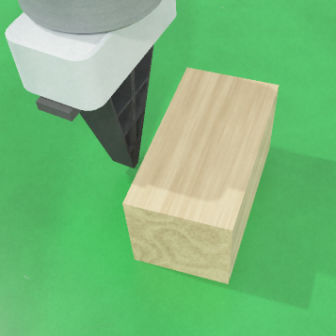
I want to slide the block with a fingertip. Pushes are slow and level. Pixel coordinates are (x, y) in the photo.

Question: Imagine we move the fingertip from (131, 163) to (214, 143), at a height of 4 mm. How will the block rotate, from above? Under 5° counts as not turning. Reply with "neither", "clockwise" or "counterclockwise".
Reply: clockwise
